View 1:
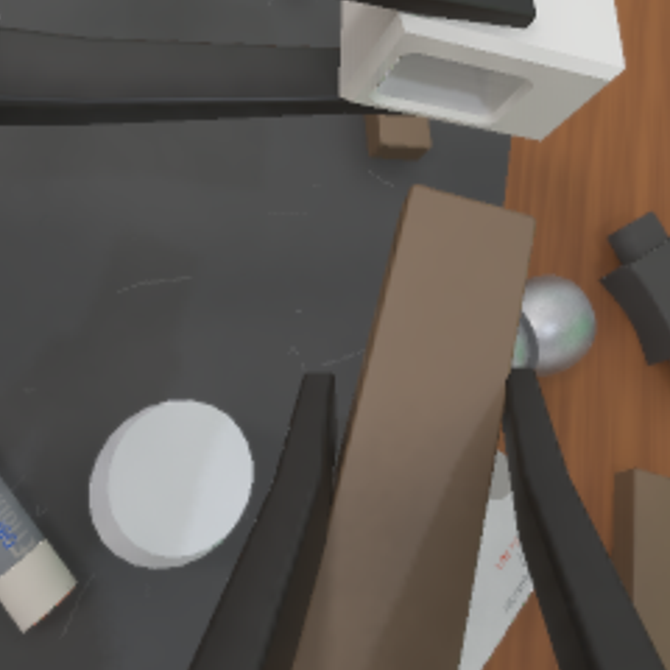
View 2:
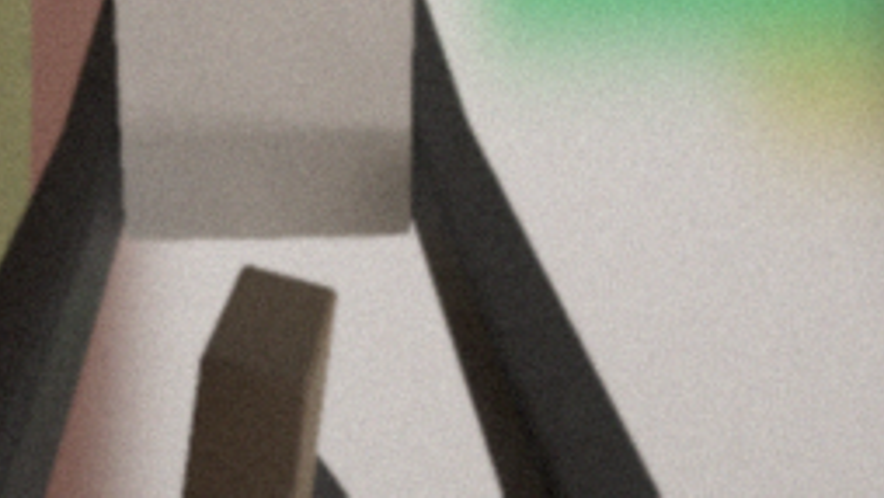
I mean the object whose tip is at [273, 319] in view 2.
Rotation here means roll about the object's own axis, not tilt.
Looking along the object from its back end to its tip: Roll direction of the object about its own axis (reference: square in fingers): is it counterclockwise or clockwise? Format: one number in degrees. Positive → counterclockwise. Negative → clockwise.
-10
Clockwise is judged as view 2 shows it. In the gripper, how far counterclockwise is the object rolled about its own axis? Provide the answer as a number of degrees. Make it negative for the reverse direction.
10
